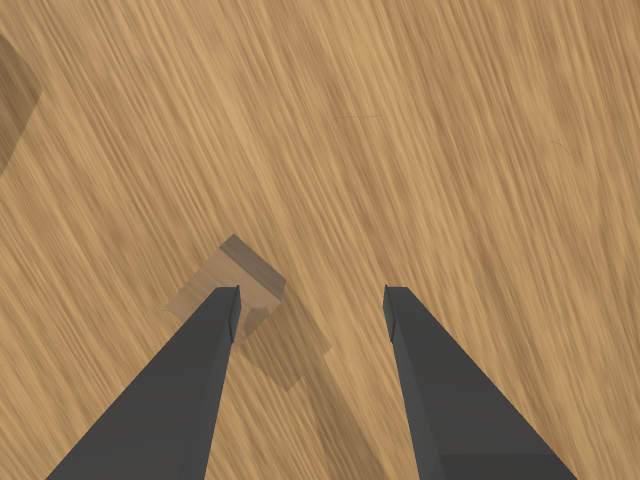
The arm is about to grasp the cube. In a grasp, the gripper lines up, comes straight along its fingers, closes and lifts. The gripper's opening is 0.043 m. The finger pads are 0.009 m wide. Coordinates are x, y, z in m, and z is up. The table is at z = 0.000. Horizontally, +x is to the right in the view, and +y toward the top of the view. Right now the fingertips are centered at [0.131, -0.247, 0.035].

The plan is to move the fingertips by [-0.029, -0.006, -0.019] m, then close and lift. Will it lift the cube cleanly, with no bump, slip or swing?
Yes.
